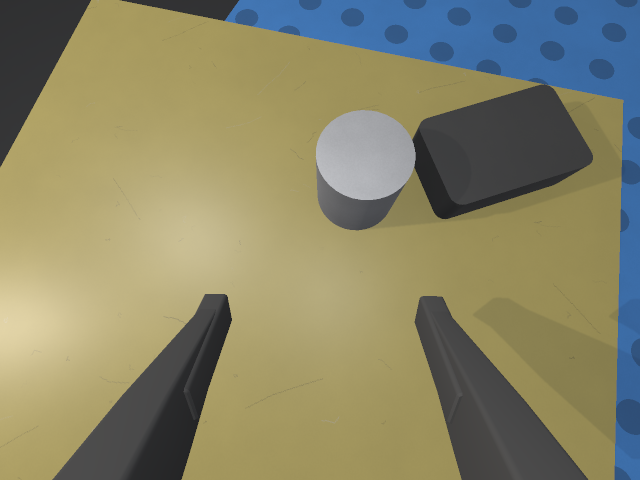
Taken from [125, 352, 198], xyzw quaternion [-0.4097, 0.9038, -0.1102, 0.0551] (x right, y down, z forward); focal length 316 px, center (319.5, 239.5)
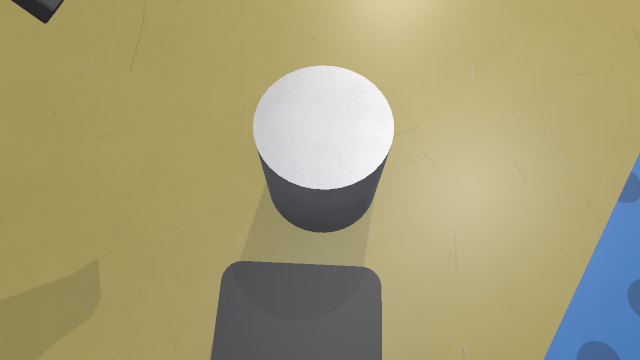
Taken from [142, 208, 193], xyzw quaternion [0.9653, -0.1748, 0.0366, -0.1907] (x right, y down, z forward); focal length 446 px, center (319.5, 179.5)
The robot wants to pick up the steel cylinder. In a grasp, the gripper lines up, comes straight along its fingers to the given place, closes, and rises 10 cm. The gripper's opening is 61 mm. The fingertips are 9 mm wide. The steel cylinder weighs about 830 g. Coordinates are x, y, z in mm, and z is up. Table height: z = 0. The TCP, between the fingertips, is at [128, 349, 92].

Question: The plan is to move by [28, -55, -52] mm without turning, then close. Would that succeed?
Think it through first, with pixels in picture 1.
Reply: Open fingertips: [308, 201] and [423, 202]
Their height above the table: 40 mm
Way in: clear.
The fingers overlap it by 11 mm from their tips.
They meet a corner or a slope.
That's too steep for friction to hold.
Answer: No
